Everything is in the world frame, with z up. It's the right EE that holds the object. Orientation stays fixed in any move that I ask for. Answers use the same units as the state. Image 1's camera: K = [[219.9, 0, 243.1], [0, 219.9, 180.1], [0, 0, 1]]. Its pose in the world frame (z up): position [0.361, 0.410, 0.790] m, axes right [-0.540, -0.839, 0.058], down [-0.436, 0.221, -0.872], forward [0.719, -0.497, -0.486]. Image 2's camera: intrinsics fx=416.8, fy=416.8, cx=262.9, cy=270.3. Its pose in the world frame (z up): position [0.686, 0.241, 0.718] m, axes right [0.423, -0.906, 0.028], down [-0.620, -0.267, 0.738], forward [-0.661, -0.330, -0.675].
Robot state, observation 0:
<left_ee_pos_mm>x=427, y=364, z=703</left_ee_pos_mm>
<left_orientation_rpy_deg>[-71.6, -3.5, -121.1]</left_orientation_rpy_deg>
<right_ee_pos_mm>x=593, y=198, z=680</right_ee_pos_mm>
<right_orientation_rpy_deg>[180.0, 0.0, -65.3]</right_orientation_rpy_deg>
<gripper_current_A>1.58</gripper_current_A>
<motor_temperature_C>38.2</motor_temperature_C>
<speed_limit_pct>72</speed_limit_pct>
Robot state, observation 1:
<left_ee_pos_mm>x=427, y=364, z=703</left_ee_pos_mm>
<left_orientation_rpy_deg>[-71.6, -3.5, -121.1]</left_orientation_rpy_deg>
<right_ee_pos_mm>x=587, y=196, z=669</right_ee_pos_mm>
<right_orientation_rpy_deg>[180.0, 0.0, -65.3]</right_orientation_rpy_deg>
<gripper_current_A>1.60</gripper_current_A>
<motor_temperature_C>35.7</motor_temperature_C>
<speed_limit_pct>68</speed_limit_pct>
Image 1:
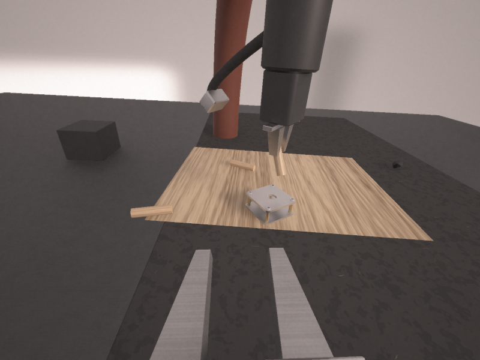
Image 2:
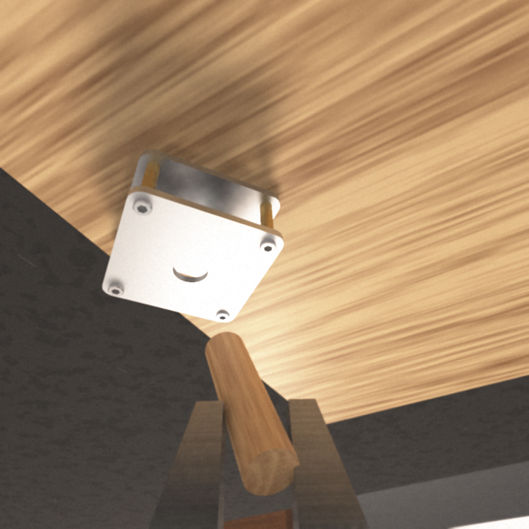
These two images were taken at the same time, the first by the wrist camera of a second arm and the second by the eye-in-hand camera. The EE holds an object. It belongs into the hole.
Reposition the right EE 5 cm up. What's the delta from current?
x=0, y=0, z=50
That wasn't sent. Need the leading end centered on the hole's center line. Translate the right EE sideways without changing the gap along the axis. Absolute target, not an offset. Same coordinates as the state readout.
x=585, y=211, z=669
